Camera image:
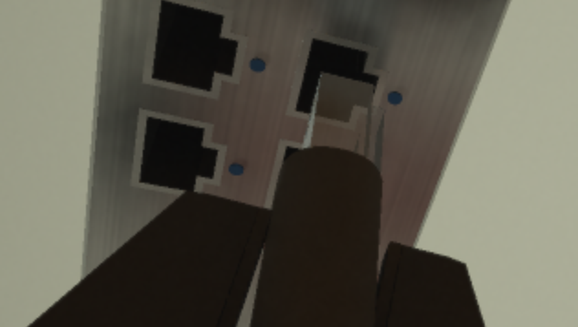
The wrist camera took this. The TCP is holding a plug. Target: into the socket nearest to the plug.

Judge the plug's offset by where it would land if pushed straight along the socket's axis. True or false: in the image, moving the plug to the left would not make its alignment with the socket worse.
True
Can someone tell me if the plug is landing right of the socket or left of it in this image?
It's landing right of it.
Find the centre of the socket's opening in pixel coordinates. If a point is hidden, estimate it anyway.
(331, 82)
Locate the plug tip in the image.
(338, 112)
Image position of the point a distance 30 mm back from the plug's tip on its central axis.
(317, 280)
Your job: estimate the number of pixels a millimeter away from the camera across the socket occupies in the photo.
6.0
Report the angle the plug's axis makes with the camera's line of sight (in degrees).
37 degrees
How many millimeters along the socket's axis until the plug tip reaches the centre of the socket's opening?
6 mm
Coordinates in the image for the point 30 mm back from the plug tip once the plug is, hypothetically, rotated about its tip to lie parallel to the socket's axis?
(317, 280)
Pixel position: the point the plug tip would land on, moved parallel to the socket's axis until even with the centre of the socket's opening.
(341, 83)
